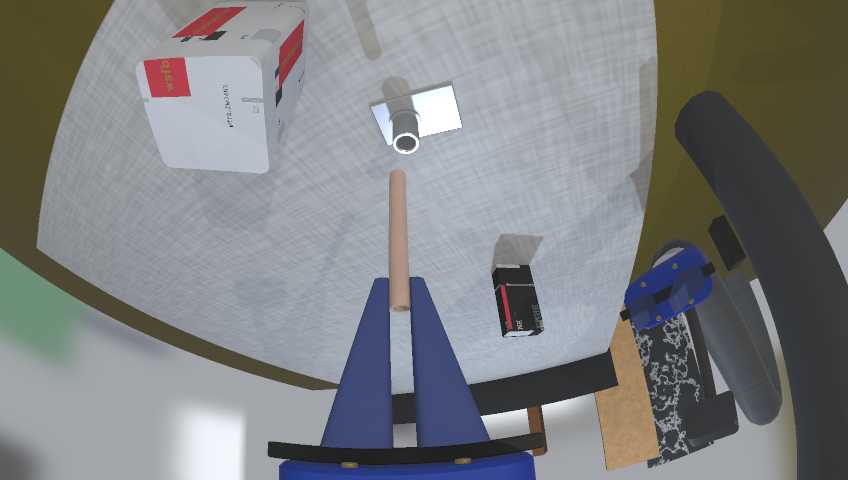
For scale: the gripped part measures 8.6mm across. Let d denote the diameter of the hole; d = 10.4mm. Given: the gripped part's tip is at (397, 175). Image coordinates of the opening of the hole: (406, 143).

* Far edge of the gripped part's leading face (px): (397, 181)
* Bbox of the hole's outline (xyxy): [397, 136, 415, 150]
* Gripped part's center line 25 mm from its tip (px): (397, 211)
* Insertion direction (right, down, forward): [-0.06, -0.82, 0.57]
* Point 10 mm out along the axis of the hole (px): (406, 154)
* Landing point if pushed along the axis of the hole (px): (397, 146)
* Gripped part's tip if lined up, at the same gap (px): (407, 172)
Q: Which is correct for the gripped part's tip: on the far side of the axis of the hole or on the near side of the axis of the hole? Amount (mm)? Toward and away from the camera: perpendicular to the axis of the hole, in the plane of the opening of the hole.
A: 1.7 mm to the far side
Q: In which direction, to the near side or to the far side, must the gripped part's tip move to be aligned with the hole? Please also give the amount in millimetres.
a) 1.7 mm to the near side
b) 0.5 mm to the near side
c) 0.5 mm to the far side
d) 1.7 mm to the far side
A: a
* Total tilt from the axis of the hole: 0°
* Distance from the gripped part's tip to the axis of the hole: 5.4 mm
